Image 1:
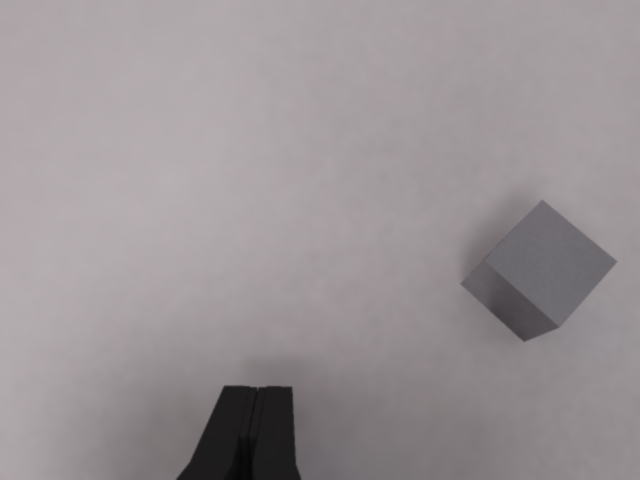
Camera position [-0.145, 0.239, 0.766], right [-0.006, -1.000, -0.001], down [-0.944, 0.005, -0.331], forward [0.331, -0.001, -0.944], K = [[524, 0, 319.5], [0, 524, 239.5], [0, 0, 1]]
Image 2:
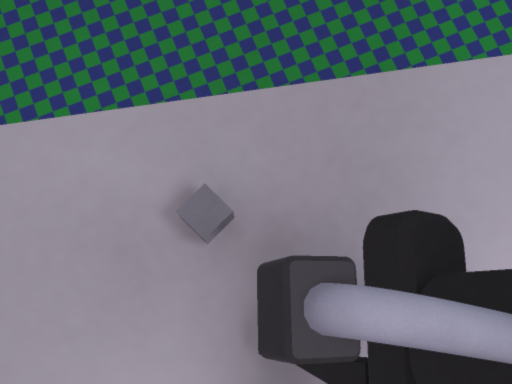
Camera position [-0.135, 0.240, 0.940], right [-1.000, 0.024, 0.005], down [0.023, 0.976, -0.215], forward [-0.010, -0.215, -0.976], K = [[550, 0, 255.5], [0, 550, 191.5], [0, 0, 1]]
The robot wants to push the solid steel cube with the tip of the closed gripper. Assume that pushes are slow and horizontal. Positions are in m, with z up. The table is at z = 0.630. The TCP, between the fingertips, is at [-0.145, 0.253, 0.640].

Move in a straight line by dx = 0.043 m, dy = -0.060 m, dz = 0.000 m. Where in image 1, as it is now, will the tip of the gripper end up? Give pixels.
[499, 240]

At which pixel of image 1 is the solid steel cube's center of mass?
[532, 273]

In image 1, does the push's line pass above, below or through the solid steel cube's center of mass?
Above it

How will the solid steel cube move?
It slides, and turns clockwise by about 40° (seen from above).
